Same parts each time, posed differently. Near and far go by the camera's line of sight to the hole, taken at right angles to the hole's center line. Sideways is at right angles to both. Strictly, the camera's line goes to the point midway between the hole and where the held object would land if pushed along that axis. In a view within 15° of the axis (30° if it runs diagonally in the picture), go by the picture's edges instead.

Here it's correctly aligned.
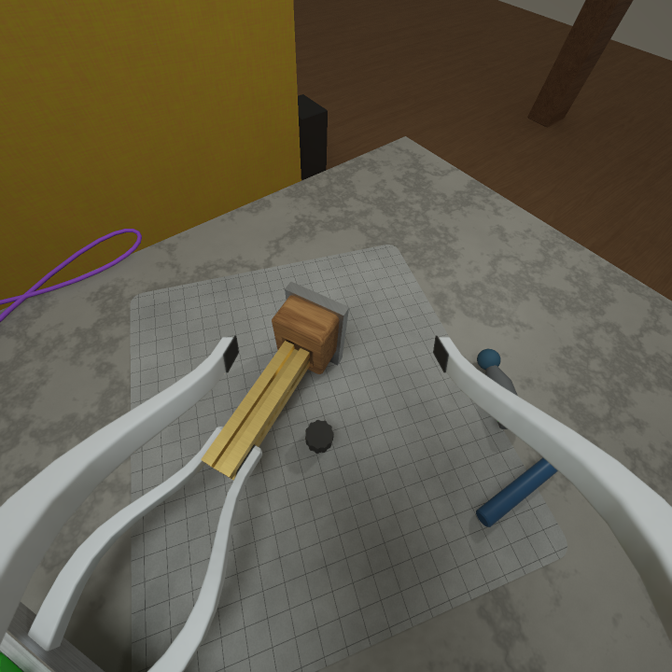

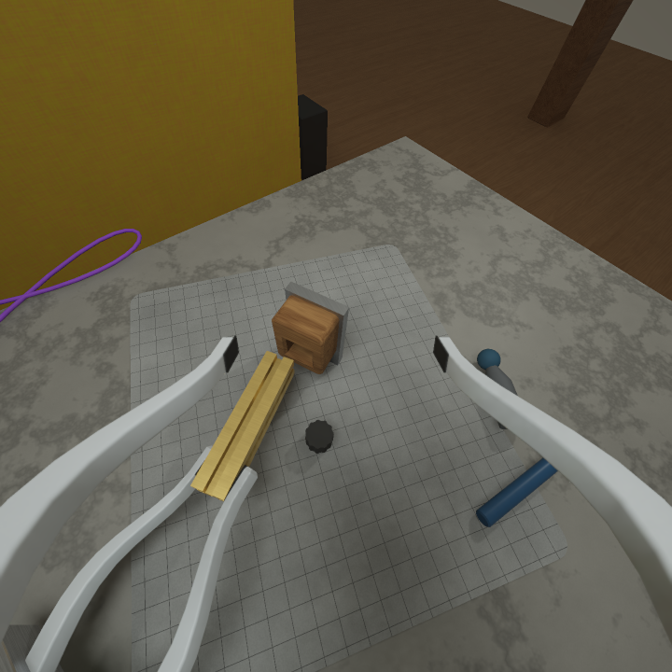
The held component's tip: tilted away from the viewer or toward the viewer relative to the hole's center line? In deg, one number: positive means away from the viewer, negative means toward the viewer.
4
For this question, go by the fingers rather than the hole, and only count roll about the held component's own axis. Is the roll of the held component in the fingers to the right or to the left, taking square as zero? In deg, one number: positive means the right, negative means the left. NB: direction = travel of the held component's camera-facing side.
24
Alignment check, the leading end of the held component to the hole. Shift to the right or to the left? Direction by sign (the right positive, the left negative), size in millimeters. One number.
6
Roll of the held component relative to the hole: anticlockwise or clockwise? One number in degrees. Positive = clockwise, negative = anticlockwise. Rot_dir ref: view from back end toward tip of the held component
1
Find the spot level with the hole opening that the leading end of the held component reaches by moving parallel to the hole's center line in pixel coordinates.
(290, 348)

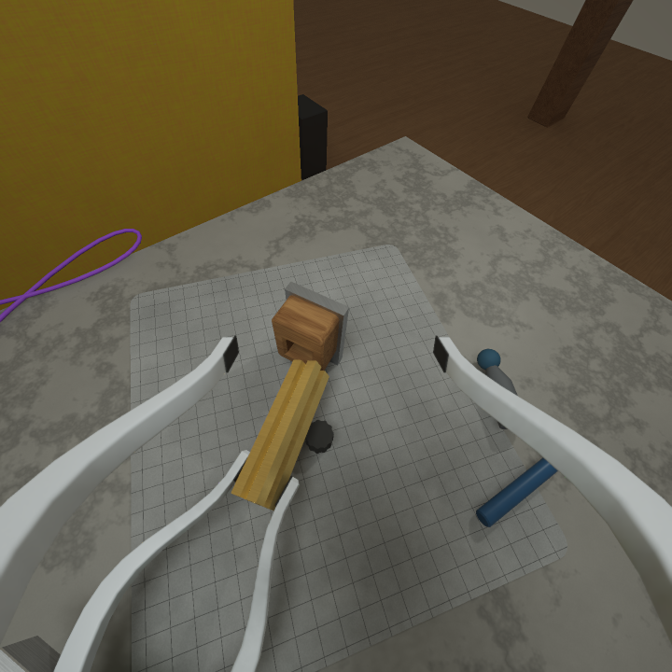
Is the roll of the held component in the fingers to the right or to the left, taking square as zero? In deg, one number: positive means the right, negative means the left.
-30
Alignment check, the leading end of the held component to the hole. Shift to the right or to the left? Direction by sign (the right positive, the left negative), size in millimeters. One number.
-14
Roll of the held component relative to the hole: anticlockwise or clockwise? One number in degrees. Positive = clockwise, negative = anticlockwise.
-30
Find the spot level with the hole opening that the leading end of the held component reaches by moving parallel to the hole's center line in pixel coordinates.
(315, 361)

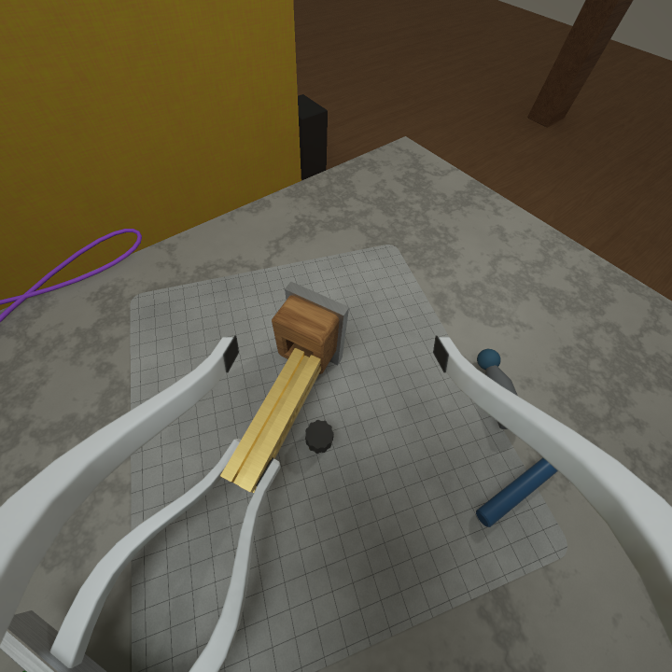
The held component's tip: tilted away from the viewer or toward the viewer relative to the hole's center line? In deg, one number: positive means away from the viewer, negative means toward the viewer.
-2
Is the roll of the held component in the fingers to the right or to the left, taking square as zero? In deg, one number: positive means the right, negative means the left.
0
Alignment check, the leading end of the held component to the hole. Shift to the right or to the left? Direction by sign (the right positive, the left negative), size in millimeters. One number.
-9
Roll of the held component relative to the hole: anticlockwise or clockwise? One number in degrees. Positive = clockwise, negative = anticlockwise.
1
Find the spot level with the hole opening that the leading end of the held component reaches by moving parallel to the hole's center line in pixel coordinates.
(309, 358)

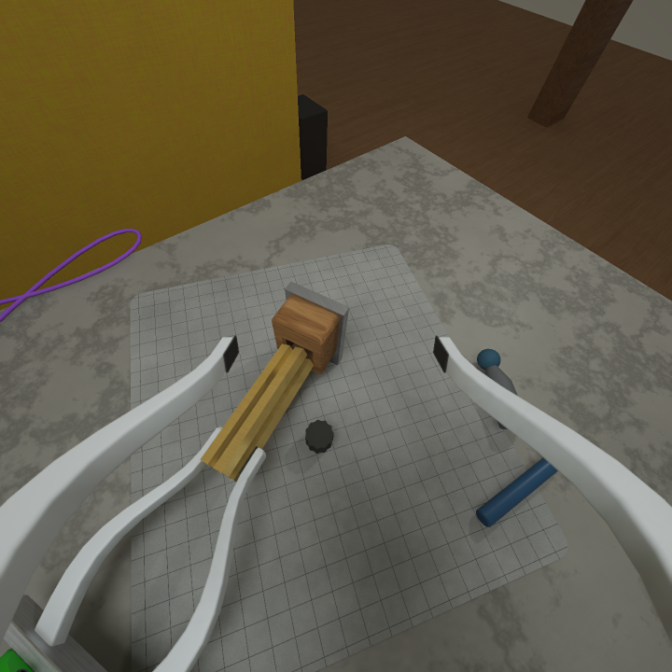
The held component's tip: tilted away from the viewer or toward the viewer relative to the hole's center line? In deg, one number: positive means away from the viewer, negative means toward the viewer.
0
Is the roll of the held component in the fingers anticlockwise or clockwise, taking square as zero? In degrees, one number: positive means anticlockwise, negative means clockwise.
18
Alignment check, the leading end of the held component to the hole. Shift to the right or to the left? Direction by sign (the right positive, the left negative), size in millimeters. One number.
-1
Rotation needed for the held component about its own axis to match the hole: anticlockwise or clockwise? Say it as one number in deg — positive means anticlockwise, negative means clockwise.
-24
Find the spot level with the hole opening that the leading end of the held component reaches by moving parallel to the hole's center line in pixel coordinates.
(298, 354)

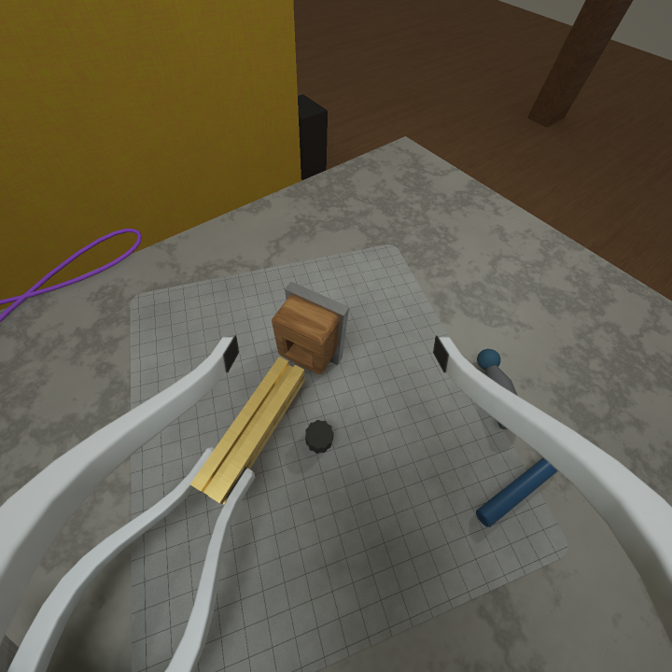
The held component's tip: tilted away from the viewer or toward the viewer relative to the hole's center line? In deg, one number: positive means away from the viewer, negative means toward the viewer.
0
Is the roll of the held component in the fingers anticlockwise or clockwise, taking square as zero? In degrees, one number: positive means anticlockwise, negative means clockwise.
-4
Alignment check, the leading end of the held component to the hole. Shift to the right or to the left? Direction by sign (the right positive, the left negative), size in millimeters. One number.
-3
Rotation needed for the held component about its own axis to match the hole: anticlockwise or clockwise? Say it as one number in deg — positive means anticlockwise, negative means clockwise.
2
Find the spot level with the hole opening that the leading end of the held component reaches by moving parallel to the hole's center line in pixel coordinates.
(301, 354)

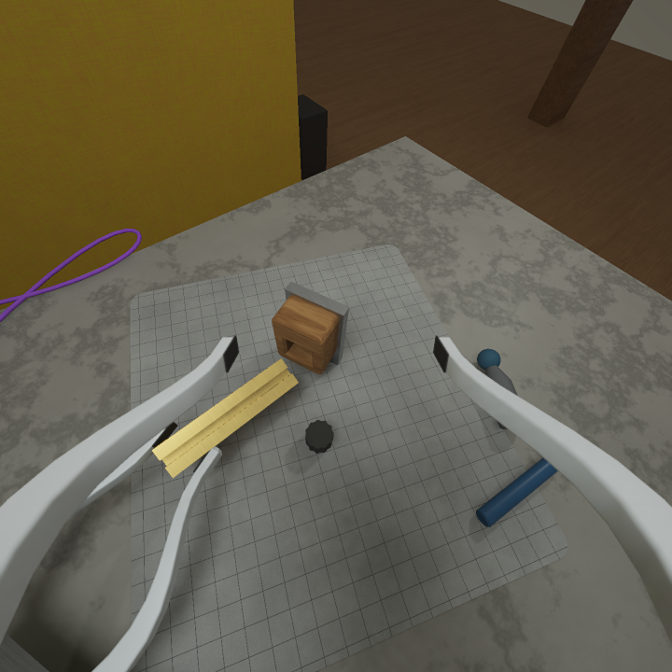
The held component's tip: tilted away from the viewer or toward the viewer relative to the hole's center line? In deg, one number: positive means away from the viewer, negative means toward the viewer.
-8
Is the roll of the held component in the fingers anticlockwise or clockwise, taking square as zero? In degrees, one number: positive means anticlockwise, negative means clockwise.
-26
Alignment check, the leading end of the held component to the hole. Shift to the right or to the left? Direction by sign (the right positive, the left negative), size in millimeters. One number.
-1
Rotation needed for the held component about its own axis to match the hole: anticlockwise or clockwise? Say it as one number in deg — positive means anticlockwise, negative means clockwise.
26
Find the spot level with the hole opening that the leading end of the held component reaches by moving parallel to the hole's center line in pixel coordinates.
(299, 353)

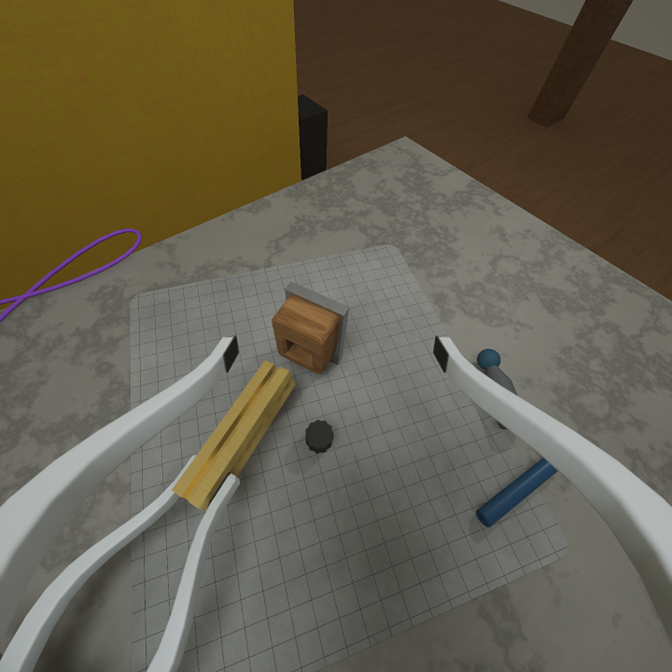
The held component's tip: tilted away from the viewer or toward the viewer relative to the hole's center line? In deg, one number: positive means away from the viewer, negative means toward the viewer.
0
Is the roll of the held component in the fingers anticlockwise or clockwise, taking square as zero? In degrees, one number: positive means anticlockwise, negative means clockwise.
0
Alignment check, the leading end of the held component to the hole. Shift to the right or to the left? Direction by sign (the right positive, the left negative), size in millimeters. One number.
3
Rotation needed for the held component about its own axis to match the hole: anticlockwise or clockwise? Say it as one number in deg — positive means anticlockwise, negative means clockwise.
-9
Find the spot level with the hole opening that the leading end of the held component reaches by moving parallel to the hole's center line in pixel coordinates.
(295, 350)
